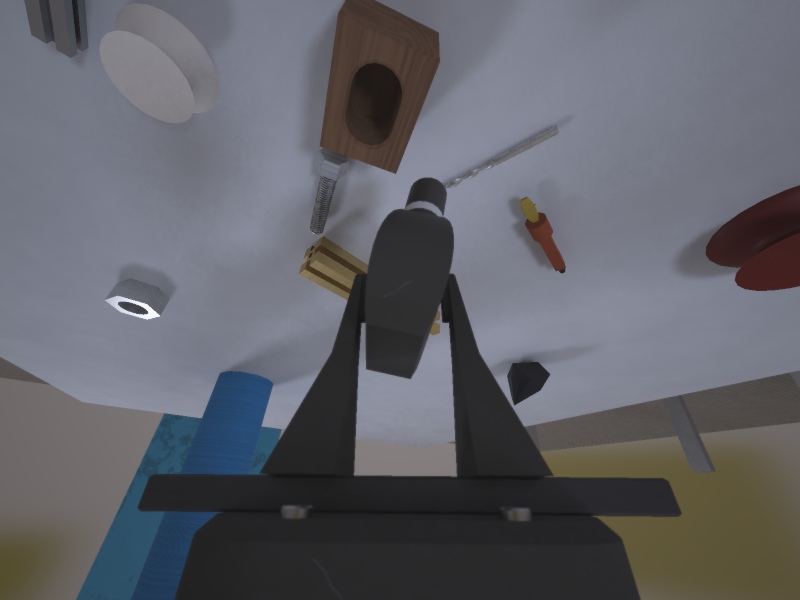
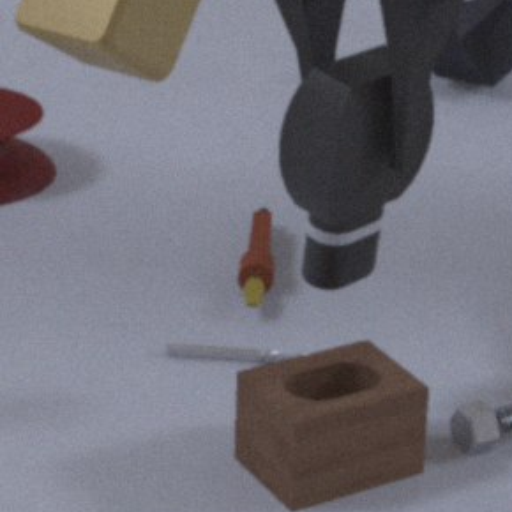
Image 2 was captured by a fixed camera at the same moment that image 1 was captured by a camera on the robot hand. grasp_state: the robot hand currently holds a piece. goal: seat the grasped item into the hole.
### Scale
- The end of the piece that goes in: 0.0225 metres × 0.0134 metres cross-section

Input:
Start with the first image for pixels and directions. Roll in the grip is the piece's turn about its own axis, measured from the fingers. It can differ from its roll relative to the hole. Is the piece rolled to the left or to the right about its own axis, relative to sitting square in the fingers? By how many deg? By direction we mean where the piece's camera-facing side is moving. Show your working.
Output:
Across its leading end, its midline runs from (409, 200) to (443, 207)
Square in the fingers, that would run from (409, 201) to (443, 205)
So it's rolled about 6° to the right
Answer: right, 6°

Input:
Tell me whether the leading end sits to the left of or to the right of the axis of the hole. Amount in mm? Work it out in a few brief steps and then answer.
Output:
Leading end at (426, 203), hole at (372, 109)
Gap along the axis ≈ 15.1 mm
Pushed straight in, it lands at (426, 178)
Its miss has a component of 60.5 px to the right
Scale that way ≈ 2.74 px/mm
Offset = 60.5 / 2.74 = 22.1 mm
Answer: right, 22.1 mm

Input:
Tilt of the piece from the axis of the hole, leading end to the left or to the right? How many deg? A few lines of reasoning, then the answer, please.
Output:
Leading end at (426, 203)
50 mm back along its center line: (400, 314)
If it were straight, that would be at (424, 321)
The difference has a component of 24.6 px to the left
At about 3.6 px/mm, that's 24.6 / 3.6 = 6.8 mm
Its tail end leans asin(6.8 / 50) = 8° that way, so its leading end points to the right
Answer: right, 8°

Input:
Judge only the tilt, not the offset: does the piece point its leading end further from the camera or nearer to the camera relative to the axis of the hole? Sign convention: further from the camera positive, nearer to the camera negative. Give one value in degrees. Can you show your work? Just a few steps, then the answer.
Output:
Leading end at (426, 203)
50 mm back along its center line: (400, 314)
If it were straight, that would be at (424, 321)
The difference has a component of 3.0 px nearer to the camera
At about 1.85 px/mm, that's 3.0 / 1.85 = 1.6 mm
Its tail end leans asin(1.6 / 50) = 2° that way, so its leading end points further from the camera
Answer: +2

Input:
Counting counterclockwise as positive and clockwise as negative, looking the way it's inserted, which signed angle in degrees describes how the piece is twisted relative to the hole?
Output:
15°

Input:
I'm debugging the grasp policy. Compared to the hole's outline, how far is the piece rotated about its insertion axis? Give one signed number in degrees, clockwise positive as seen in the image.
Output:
-15°

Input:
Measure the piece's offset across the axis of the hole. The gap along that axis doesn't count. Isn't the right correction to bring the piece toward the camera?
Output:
Yes

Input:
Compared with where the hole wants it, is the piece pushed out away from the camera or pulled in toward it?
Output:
Pushed out
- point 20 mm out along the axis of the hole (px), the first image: (365, 142)
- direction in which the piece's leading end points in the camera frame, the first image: [0.19, -0.79, 0.58]
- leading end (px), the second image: (337, 272)
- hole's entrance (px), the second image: (333, 378)
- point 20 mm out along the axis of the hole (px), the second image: (336, 308)
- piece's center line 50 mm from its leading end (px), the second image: (361, 109)
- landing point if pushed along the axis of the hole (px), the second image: (335, 322)
